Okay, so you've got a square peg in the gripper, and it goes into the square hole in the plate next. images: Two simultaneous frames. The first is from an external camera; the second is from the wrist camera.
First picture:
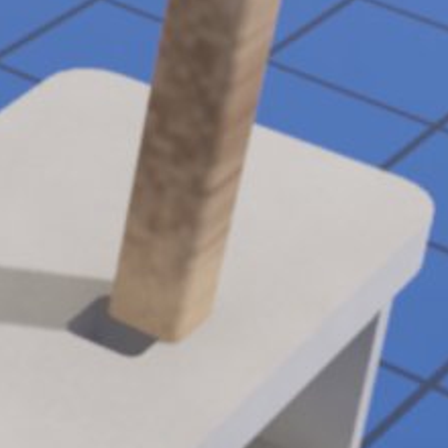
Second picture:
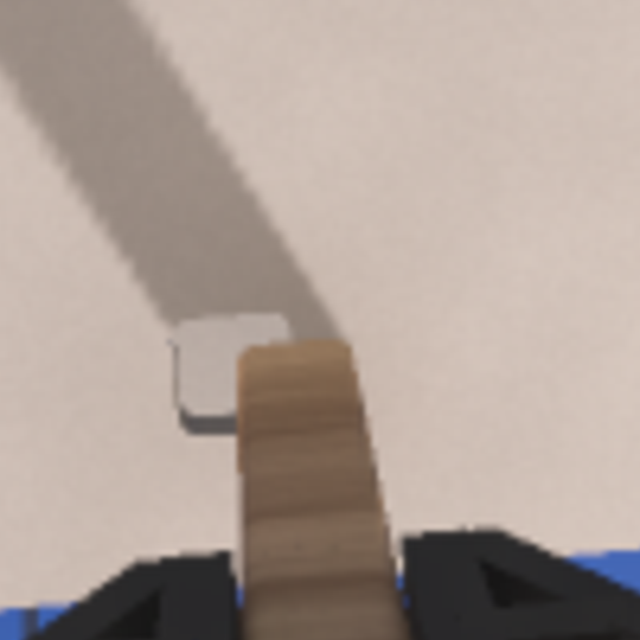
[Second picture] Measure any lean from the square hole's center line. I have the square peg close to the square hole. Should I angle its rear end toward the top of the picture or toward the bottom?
Top

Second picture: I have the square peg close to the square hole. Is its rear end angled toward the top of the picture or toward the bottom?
Bottom

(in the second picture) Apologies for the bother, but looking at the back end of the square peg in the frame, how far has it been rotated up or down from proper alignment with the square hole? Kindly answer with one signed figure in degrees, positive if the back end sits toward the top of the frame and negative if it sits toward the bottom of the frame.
-3°

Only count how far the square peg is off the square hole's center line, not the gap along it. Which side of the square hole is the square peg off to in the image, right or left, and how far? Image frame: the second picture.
Right, 4.7 mm

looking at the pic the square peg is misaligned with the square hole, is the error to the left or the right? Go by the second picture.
to the right

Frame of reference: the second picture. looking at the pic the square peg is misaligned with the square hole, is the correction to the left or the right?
to the left

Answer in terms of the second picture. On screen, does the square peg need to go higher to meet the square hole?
Yes

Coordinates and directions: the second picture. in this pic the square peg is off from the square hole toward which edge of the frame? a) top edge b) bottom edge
b
